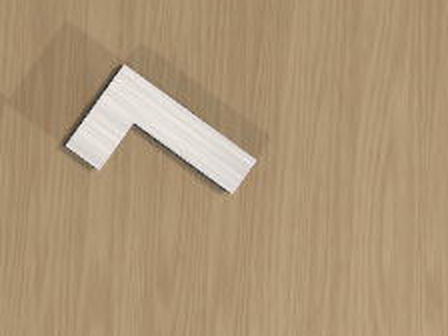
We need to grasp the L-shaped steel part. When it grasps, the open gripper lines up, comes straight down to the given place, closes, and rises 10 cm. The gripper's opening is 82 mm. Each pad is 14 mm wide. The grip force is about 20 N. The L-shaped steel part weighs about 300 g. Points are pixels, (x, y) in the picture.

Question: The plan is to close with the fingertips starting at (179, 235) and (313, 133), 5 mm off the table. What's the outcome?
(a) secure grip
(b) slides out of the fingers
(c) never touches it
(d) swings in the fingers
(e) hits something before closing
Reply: b
